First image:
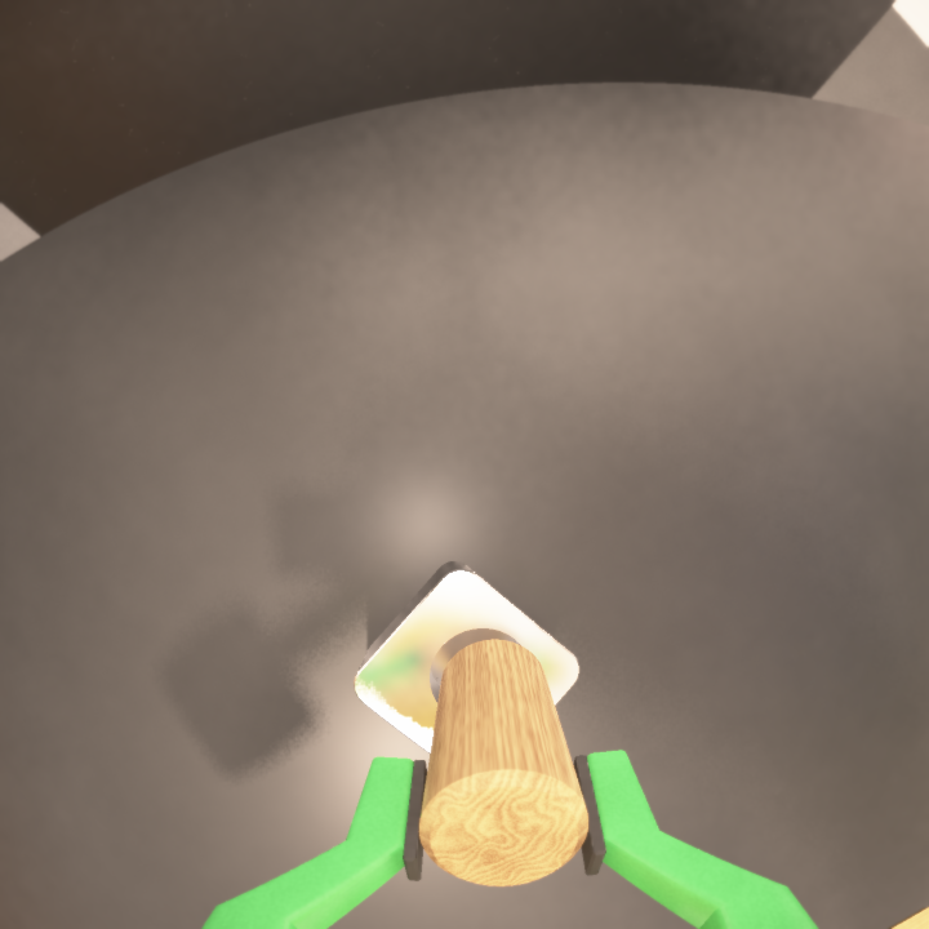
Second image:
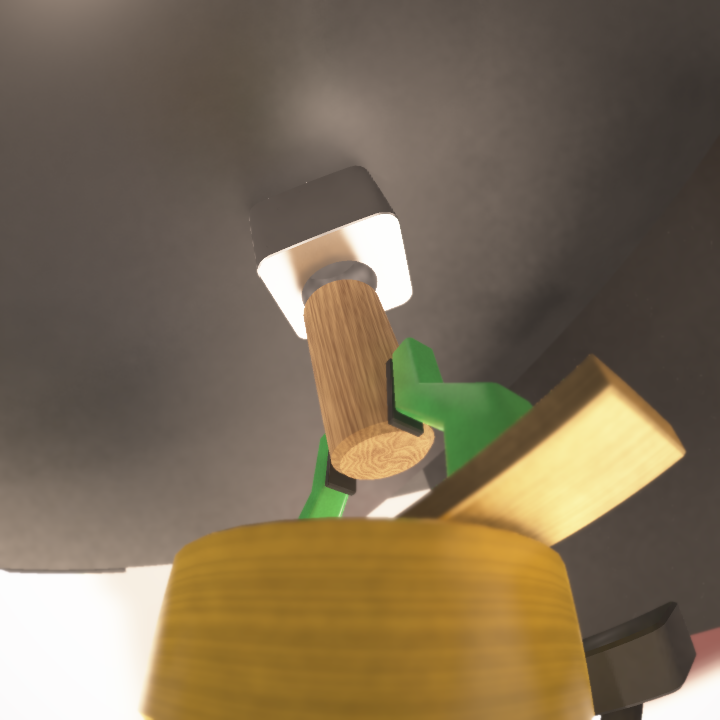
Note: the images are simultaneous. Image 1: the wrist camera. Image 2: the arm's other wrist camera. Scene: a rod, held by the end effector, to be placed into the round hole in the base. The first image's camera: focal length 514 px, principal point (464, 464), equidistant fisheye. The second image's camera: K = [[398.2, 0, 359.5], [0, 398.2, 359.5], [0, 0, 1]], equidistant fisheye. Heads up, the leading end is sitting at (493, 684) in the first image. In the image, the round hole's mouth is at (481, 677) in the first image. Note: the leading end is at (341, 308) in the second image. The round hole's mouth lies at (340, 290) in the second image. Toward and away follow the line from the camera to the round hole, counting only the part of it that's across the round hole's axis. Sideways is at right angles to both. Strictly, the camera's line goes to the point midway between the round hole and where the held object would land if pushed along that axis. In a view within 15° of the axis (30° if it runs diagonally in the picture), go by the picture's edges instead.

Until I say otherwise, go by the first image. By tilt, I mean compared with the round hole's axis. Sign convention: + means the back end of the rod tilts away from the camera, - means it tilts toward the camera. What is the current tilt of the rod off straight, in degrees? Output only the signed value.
+6
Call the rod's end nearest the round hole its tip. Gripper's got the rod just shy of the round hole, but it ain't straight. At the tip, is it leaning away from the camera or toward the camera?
Toward
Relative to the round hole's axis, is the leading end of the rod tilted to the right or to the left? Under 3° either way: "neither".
Right
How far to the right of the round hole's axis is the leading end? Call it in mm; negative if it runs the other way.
+2.4
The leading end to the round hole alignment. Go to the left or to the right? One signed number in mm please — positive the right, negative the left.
-2.4
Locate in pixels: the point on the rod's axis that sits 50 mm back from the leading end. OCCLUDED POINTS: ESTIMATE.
(501, 797)
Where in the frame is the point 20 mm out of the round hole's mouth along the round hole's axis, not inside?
(489, 700)
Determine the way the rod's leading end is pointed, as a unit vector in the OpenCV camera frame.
[0.02, -0.03, 1.00]
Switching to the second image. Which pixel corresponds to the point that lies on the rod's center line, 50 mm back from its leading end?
(374, 419)
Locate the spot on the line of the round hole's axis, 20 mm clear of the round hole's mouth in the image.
(355, 331)
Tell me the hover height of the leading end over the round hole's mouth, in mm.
6.8 mm
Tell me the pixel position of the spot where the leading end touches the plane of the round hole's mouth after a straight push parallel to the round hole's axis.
(336, 295)
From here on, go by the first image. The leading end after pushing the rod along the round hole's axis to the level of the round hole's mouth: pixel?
(490, 677)
